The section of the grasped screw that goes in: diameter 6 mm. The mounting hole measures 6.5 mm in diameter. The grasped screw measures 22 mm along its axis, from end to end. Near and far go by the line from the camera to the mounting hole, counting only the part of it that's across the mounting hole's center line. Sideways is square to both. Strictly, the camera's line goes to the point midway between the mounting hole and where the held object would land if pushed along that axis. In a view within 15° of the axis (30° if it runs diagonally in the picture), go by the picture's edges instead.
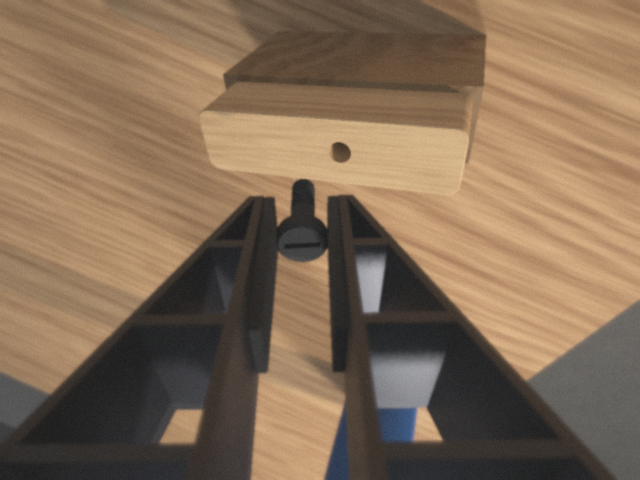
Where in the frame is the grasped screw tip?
(303, 187)
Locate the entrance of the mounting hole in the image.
(339, 152)
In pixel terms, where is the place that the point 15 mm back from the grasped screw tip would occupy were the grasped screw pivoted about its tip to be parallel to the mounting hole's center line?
(282, 223)
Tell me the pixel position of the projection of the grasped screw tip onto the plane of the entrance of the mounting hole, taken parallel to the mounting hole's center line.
(323, 154)
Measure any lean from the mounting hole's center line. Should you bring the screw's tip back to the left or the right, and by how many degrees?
The right, 16.5°
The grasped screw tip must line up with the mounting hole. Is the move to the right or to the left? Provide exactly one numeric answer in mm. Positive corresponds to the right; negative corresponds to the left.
3.8
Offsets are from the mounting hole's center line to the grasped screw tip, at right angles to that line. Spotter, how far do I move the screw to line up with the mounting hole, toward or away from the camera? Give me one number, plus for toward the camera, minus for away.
+3.2 mm
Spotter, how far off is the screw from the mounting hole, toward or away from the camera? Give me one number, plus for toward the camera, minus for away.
-3.2 mm
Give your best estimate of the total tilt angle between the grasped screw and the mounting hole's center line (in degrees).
17.9
